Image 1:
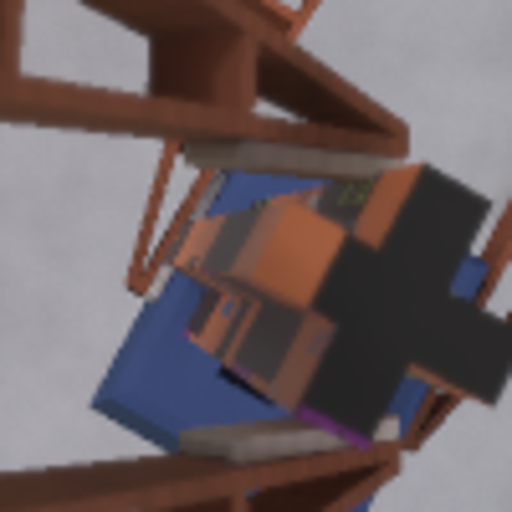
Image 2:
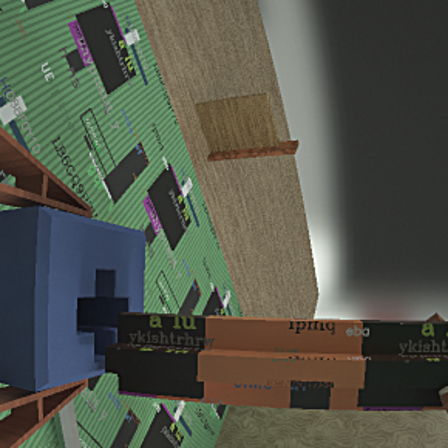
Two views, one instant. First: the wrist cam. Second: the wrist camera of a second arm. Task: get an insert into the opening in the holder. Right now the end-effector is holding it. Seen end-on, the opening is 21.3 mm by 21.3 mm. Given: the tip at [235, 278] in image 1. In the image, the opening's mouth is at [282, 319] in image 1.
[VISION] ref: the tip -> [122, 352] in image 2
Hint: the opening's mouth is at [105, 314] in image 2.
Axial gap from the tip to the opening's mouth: 5 mm
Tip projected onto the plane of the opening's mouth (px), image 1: [228, 283]
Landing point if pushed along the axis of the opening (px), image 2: [104, 350]
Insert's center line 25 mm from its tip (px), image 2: [228, 360]

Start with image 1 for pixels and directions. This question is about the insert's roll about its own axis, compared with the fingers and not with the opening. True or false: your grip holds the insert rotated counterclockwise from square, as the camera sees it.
False

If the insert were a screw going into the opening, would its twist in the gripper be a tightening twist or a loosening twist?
It would be a tightening twist of 27 degrees.

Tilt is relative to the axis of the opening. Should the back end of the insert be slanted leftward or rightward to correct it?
It should be slanted rightward.

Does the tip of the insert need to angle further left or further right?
Further left
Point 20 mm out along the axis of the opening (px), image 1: [320, 302]

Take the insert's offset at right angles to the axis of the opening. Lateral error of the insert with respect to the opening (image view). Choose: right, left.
Left

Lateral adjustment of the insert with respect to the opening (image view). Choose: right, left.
Right
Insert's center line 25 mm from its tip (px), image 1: [261, 283]

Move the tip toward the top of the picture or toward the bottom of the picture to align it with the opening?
Down

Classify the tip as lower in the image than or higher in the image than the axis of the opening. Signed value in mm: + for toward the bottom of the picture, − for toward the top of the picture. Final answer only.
-4

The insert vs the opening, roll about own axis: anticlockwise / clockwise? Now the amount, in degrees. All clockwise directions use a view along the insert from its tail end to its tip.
2 degrees anticlockwise

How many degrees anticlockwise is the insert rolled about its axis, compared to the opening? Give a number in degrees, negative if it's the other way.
2

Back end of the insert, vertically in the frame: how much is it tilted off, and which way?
9°, down
